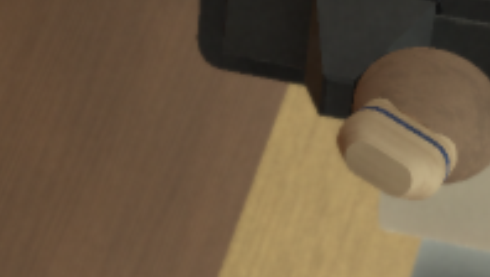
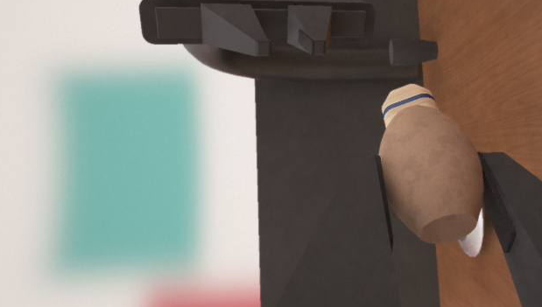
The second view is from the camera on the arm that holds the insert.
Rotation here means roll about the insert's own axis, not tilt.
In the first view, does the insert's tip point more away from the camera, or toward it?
toward
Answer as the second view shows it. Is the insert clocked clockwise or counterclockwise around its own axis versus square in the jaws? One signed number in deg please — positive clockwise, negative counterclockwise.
-21
